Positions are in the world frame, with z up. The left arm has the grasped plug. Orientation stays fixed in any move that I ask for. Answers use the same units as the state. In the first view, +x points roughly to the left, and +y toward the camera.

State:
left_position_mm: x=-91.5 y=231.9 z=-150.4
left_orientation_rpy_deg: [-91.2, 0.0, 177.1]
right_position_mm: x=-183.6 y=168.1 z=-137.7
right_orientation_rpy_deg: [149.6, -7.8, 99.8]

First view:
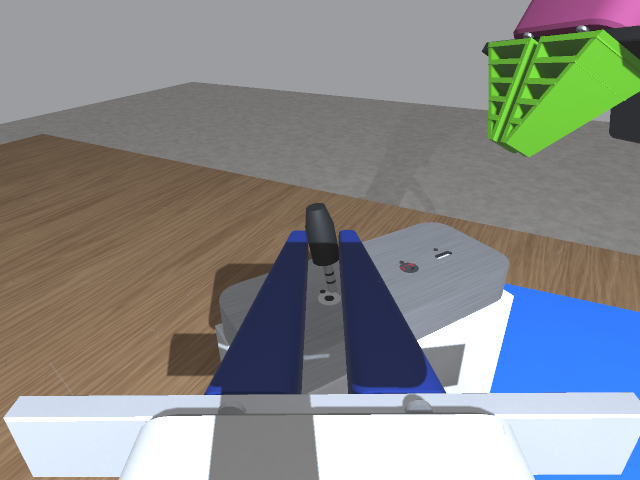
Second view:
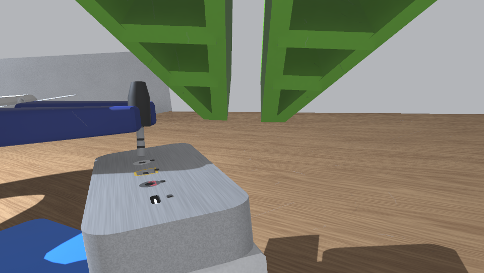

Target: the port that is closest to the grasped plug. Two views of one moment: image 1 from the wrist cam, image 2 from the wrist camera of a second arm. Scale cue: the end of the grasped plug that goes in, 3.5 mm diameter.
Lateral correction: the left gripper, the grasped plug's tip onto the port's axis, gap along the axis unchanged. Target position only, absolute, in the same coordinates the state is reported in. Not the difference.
x=-90.1 y=232.5 z=-150.4
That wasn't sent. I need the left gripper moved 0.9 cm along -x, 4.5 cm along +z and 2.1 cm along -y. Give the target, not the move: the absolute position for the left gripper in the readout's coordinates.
x=-100.5 y=210.9 z=-105.4
